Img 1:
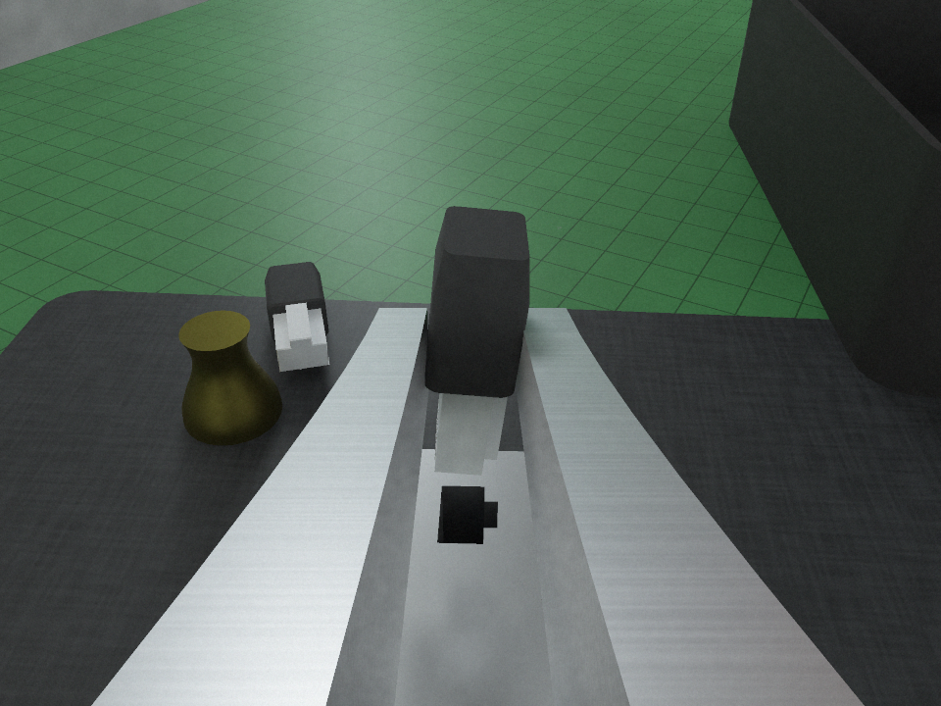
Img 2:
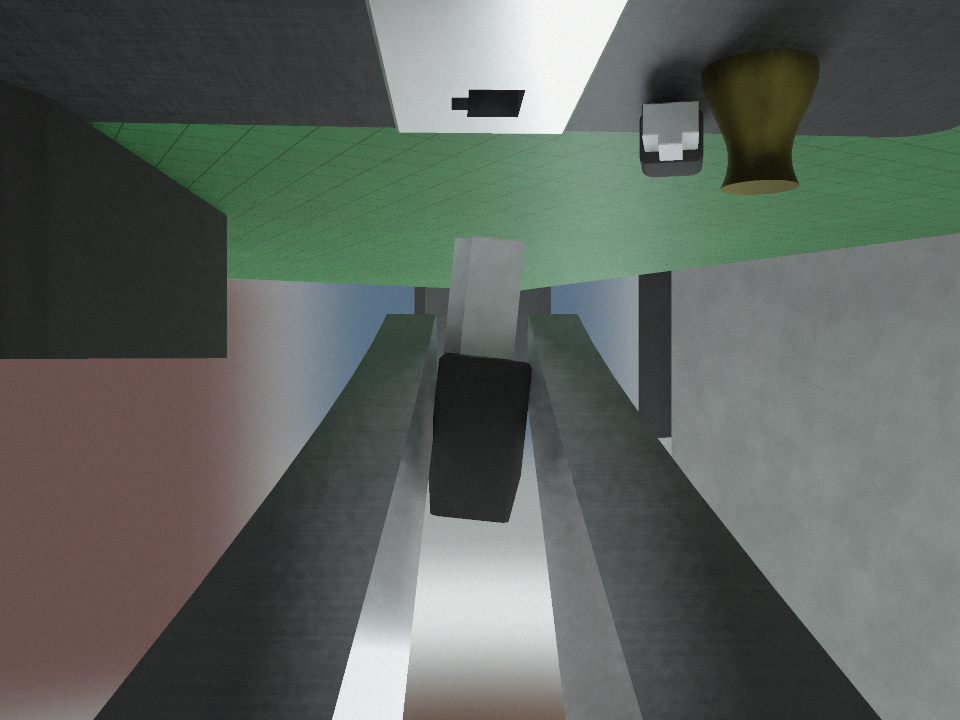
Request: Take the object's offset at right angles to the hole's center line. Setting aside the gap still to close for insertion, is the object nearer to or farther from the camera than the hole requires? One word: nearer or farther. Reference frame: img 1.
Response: nearer

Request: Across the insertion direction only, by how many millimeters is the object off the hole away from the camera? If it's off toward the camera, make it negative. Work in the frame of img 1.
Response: -4.5 mm

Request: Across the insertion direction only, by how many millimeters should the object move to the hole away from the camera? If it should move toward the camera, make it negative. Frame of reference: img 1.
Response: +4.5 mm

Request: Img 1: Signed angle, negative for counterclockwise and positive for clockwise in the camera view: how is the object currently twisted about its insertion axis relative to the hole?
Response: -1.9°

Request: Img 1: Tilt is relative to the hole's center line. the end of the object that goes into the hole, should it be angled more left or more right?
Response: right

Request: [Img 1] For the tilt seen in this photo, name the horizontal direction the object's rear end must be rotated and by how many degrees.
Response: Left, 6.0°
